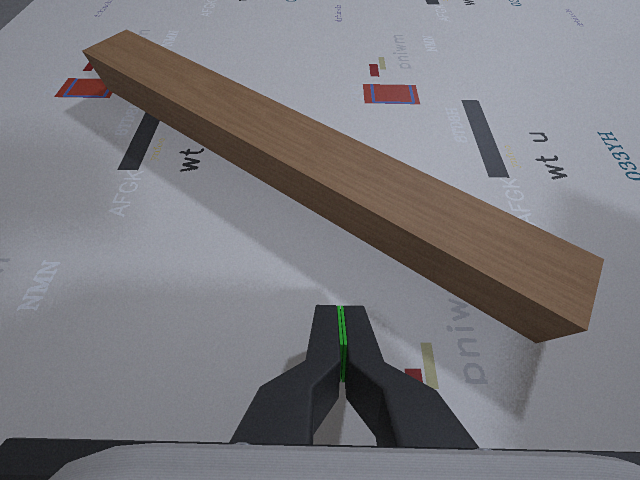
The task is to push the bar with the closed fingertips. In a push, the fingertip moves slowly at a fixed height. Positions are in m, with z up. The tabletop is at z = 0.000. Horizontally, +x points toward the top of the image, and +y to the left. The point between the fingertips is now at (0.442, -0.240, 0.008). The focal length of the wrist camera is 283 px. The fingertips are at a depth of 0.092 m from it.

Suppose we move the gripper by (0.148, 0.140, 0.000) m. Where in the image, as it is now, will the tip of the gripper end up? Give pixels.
(87, 61)

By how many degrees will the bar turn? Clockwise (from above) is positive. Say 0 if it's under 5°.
0

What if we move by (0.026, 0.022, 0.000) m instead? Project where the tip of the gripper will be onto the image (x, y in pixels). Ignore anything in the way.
(276, 251)
